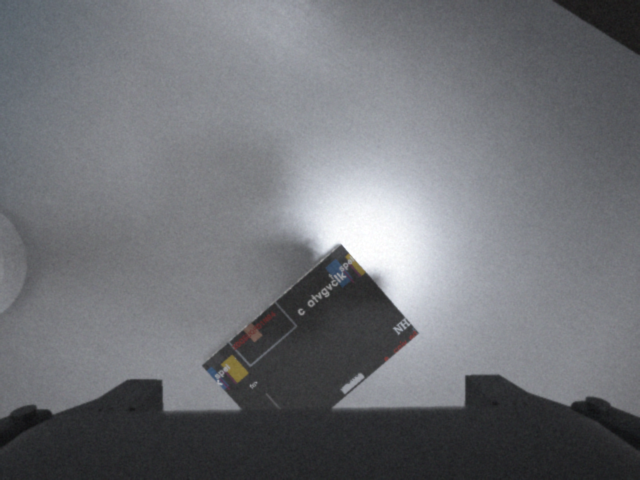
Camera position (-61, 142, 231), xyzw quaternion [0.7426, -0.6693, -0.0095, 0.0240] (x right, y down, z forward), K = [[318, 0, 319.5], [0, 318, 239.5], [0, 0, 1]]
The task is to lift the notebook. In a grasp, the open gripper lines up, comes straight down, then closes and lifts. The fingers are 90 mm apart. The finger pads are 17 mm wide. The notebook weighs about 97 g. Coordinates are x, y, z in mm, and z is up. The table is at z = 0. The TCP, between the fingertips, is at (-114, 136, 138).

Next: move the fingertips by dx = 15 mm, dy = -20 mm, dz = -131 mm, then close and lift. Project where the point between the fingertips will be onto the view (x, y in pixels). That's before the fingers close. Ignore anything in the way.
(345, 282)

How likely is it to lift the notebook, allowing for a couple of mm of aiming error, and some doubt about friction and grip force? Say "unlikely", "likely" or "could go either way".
unlikely

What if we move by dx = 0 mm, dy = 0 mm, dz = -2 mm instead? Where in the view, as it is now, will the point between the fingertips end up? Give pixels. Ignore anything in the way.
(315, 400)

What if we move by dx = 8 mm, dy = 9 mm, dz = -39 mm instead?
(294, 331)

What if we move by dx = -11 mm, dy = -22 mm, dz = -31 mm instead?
(367, 392)

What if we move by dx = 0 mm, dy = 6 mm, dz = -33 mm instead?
(299, 356)

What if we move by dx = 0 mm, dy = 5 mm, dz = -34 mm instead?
(302, 355)

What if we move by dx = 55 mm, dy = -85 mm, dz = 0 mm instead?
(618, 249)

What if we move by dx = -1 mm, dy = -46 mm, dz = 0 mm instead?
(464, 421)
